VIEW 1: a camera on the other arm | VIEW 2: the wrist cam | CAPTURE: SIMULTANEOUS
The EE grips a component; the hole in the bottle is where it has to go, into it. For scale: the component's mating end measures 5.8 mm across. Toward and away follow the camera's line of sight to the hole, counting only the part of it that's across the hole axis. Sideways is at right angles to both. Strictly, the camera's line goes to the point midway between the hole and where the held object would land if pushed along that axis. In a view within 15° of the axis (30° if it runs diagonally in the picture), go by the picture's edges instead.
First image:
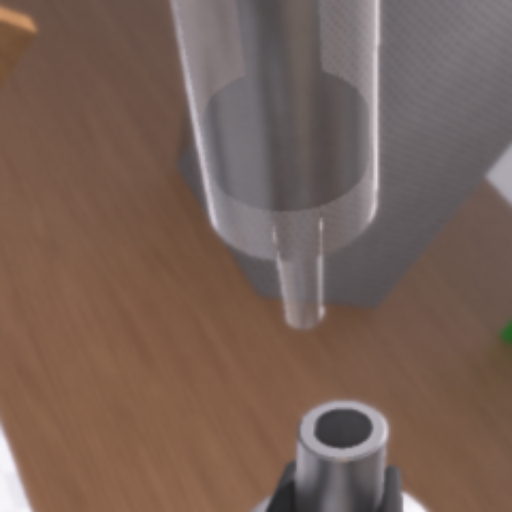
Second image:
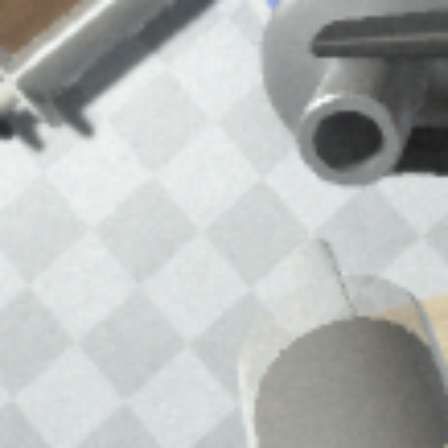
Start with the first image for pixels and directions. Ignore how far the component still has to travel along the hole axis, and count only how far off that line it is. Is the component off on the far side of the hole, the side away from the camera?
Yes
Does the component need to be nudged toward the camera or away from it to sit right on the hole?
Toward it
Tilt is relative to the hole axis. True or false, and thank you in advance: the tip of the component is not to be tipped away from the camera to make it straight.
True
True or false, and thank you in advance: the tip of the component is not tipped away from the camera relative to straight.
False
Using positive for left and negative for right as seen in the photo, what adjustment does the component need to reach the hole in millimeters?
-5.7 mm
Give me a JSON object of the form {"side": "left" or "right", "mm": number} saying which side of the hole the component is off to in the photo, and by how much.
{"side": "left", "mm": 5.7}
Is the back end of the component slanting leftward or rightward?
It slants leftward.
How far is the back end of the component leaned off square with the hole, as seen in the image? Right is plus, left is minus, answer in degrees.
-4°
